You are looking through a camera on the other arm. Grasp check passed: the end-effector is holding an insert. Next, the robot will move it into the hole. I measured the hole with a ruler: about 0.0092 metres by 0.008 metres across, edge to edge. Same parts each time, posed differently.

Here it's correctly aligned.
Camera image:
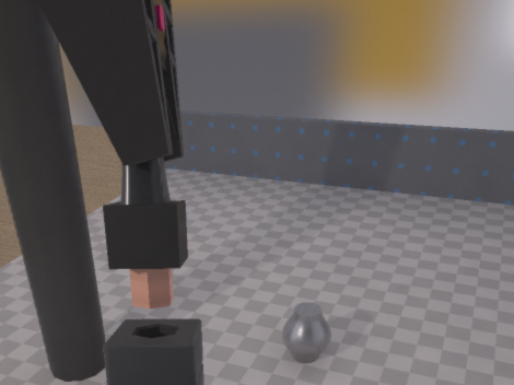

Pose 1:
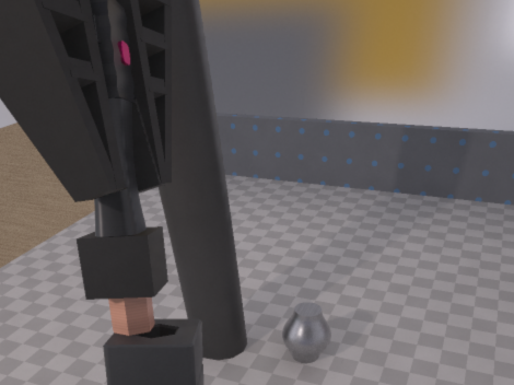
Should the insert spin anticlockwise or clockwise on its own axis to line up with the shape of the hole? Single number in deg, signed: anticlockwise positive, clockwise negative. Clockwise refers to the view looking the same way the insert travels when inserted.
+3
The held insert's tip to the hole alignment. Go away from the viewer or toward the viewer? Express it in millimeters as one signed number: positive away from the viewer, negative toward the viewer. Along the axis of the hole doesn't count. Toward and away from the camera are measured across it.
-1.0

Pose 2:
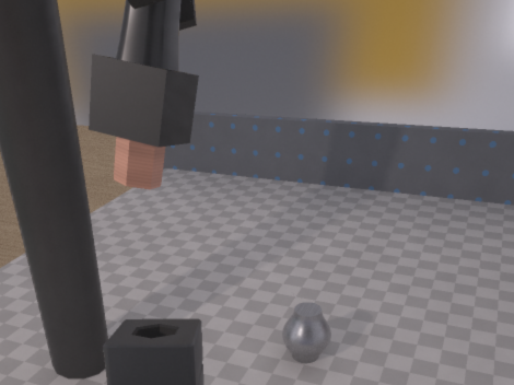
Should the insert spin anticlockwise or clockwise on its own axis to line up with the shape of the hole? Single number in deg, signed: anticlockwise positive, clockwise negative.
+16
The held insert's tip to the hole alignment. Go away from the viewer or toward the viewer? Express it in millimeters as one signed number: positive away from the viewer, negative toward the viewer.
-0.3

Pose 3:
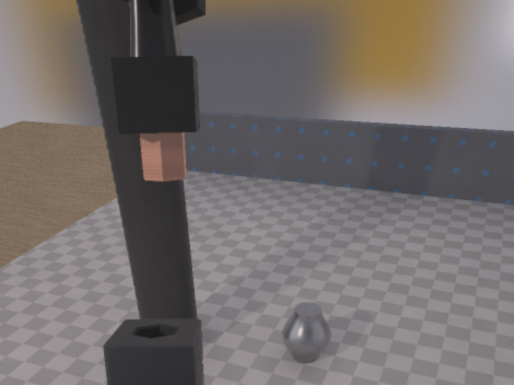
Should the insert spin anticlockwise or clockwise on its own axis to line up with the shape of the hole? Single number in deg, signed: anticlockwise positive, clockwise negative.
-2
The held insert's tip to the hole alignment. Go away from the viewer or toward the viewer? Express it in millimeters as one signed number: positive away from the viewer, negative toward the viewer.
-1.5

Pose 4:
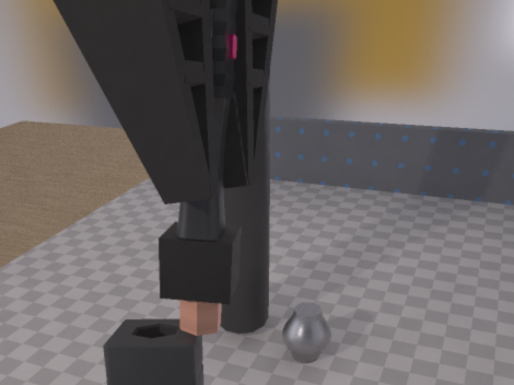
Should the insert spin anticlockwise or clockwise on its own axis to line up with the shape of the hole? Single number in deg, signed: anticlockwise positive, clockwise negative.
+6
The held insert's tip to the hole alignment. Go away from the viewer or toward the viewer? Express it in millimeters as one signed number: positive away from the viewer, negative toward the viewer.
+1.4

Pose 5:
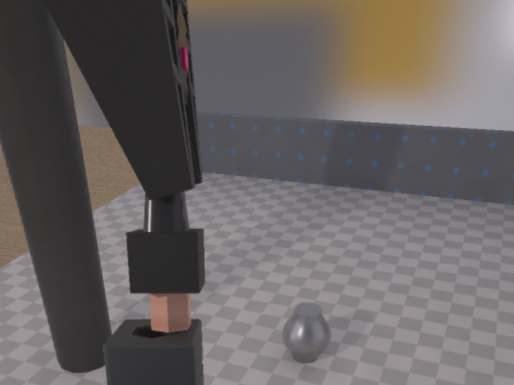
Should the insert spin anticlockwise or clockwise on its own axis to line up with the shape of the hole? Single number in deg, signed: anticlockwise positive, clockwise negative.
0
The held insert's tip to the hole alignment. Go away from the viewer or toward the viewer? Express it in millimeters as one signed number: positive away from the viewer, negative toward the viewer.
-0.4

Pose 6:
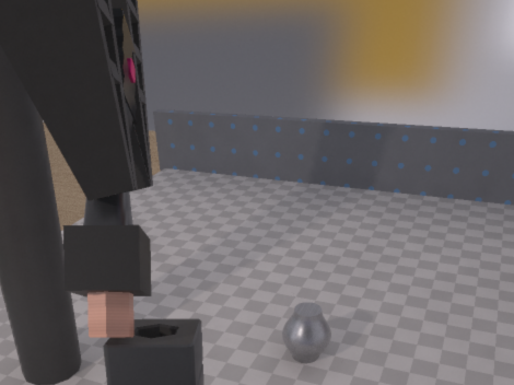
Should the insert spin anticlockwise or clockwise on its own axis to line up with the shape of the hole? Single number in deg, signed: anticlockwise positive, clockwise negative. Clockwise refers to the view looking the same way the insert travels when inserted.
-3
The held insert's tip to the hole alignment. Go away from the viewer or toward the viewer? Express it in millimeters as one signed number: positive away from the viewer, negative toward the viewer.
+6.9

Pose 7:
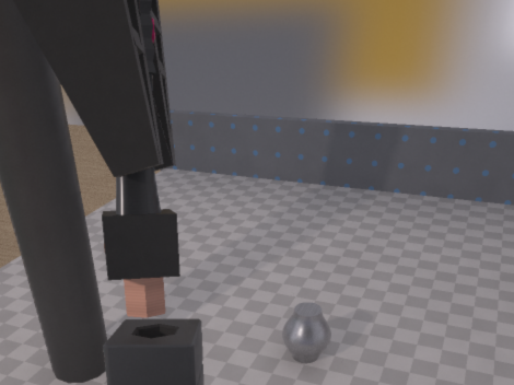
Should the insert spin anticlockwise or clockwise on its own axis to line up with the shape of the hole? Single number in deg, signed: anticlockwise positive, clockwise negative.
-14
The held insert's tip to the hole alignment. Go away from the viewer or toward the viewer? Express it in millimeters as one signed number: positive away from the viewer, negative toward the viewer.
+0.2
